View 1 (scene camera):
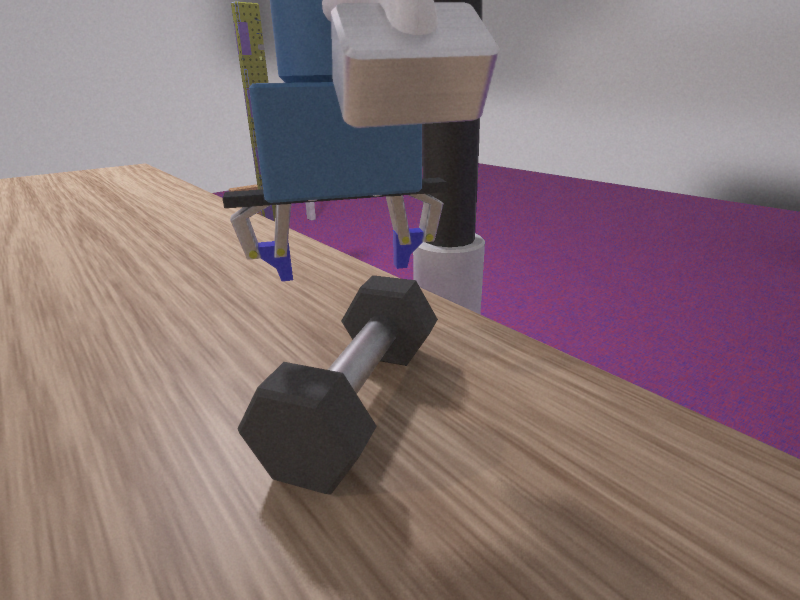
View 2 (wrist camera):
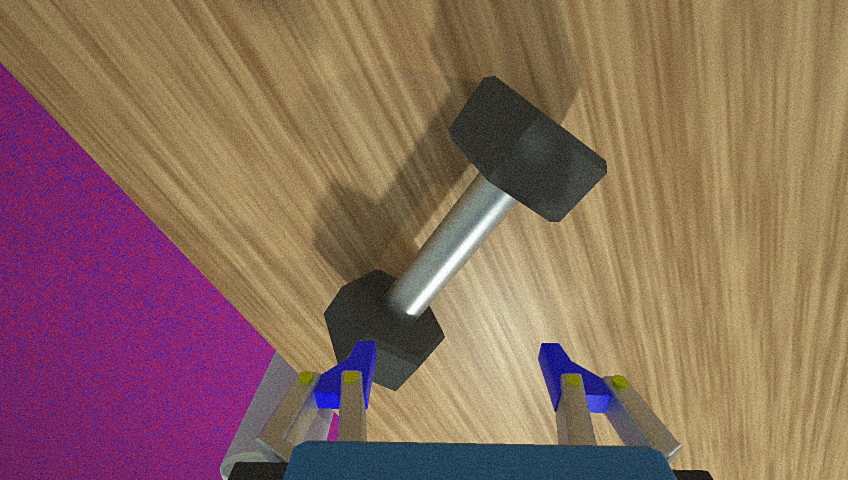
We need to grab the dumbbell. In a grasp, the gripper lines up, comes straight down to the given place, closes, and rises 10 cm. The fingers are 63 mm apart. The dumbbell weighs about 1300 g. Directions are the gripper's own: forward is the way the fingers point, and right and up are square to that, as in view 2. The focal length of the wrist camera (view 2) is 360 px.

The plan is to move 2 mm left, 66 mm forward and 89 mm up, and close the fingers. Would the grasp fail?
Yes
